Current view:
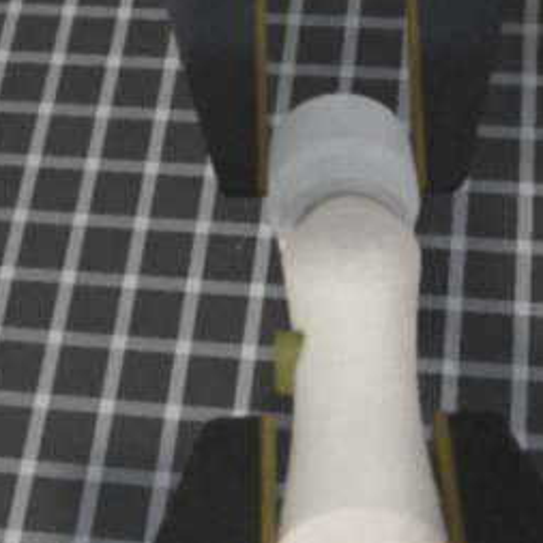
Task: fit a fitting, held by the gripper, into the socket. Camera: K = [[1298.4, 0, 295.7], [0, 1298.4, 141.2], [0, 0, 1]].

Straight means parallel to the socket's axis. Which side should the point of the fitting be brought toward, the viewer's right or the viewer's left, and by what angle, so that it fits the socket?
The viewer's left, 2°

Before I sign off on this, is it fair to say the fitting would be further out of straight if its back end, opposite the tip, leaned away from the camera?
Yes

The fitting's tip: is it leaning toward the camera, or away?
toward

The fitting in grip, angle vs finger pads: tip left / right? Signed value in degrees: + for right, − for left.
2

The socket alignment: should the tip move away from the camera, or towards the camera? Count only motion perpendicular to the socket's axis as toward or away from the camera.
away
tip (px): (350, 233)
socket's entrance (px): (346, 236)
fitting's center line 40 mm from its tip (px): (359, 471)
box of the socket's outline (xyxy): [293, 190, 399, 280]
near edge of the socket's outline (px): (342, 190)
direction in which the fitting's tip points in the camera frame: [0.01, -0.57, 0.82]
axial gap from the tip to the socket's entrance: 6.1 mm
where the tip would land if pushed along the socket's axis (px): (348, 209)
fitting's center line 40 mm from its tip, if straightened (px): (367, 441)
